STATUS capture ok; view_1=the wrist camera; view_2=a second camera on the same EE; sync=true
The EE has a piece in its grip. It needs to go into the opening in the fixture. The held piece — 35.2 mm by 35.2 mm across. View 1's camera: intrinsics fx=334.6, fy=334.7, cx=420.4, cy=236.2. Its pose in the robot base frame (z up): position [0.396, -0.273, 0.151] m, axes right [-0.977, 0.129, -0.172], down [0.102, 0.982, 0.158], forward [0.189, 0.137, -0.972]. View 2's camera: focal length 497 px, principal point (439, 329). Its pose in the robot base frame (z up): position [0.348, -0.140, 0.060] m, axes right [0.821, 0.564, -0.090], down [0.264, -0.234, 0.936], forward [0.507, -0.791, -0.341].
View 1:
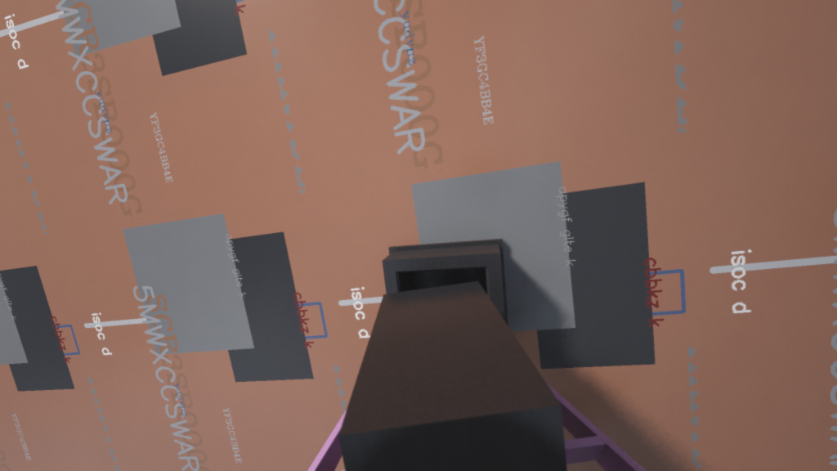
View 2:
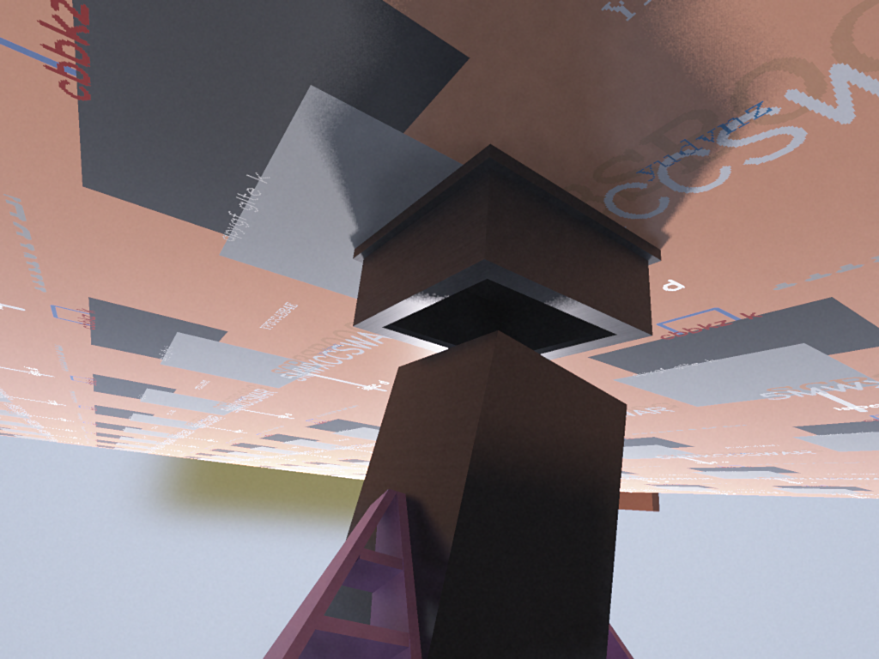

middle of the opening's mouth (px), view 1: (444, 313)
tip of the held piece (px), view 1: (437, 332)
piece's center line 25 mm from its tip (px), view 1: (442, 367)
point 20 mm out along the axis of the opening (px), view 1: (438, 335)
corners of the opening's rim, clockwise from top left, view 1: (397, 273), (485, 269), (492, 353), (407, 354)
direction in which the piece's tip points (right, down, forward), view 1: [-0.01, -0.14, 0.99]
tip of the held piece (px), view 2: (505, 384)
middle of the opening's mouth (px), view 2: (494, 330)
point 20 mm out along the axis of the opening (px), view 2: (490, 418)
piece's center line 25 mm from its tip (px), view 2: (482, 502)
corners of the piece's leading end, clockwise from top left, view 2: (398, 366), (498, 330), (627, 404), (511, 420)
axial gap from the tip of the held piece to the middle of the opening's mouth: 12.4 mm
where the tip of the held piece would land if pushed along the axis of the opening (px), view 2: (508, 330)
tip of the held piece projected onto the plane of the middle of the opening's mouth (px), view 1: (440, 319)
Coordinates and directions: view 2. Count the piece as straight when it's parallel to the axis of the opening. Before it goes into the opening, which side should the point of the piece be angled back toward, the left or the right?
It should be angled back toward the left.
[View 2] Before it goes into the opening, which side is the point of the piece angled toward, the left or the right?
It's angled toward the right.
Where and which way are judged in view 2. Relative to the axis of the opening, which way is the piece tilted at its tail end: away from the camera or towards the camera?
towards
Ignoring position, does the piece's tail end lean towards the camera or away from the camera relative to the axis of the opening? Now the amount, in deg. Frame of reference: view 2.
7 degrees towards
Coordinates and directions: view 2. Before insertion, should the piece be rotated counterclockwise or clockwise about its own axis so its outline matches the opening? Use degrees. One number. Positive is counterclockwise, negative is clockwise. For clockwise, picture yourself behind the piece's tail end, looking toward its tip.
-2
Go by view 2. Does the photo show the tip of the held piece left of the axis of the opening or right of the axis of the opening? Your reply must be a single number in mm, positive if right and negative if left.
3.0
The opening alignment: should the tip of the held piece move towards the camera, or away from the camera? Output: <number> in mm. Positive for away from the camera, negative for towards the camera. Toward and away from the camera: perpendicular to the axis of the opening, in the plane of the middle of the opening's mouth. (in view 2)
0.6
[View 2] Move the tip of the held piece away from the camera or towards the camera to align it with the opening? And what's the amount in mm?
0.6 mm away
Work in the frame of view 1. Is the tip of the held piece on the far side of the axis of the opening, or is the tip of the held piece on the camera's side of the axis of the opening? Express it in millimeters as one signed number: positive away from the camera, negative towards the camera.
2.9
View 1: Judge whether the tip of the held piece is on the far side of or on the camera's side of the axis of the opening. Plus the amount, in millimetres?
2.9 mm to the far side
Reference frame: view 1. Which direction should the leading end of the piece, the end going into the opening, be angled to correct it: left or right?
right
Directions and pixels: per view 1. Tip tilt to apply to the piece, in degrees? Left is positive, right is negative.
-10°
